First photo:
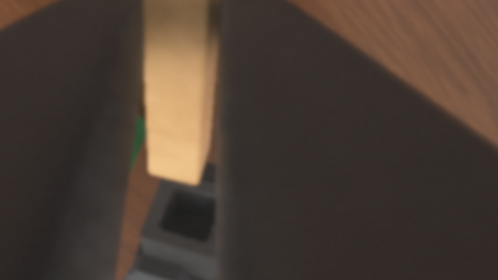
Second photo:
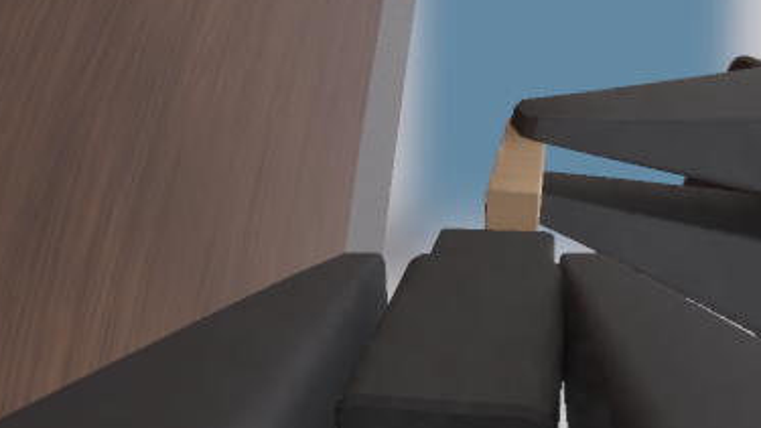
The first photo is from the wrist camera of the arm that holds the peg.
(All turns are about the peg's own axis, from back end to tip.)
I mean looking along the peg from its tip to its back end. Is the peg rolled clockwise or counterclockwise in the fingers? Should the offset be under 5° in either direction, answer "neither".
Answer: counterclockwise
